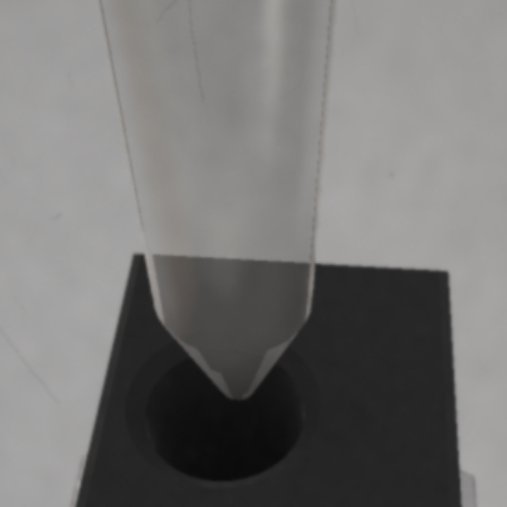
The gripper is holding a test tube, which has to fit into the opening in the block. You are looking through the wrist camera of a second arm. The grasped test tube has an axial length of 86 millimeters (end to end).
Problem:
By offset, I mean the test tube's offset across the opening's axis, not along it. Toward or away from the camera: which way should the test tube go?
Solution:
Toward the camera
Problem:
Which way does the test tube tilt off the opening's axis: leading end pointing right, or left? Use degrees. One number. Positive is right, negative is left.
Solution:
-3
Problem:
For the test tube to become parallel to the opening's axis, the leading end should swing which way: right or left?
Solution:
Right
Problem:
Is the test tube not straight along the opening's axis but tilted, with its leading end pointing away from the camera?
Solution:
No
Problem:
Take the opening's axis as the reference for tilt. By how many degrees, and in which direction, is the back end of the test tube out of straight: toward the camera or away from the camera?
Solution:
2°, away from the camera
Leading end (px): x=238, y=386
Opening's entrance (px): x=223, y=403
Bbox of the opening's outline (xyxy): [141, 339, 304, 473]
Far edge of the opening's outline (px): x=214, y=340
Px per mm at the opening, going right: 9.1
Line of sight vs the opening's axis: 36 deg
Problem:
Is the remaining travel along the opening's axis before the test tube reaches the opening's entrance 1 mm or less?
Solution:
Yes
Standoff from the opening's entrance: 0.1 cm
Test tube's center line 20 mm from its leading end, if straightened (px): x=218, y=239
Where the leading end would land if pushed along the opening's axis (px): x=238, y=390
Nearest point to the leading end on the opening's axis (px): x=223, y=399
